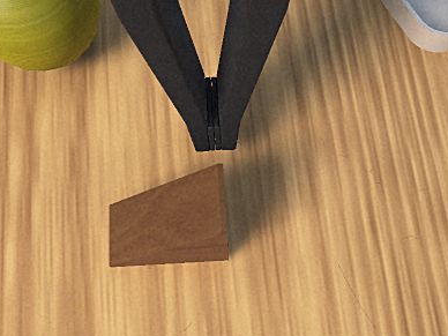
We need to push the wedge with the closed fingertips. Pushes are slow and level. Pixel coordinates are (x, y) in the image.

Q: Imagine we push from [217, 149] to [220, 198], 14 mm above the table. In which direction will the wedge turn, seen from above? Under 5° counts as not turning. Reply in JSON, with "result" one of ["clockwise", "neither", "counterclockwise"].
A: {"result": "clockwise"}
